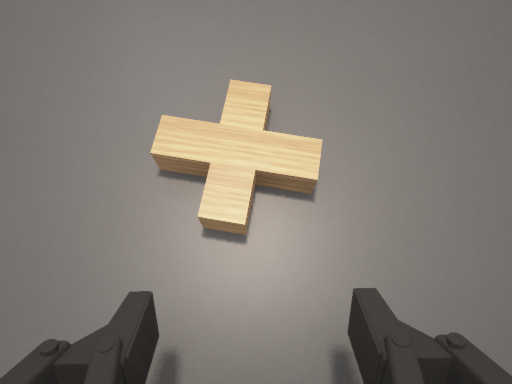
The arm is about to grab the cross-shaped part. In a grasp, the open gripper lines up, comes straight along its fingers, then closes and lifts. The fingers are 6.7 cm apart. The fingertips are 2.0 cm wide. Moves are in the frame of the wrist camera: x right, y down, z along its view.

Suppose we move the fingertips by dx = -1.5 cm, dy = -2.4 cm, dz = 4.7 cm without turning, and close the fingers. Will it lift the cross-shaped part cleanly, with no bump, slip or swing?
No

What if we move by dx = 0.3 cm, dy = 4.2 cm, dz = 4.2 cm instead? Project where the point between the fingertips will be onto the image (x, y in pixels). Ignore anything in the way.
(260, 373)

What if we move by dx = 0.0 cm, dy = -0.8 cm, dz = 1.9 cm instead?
(253, 276)
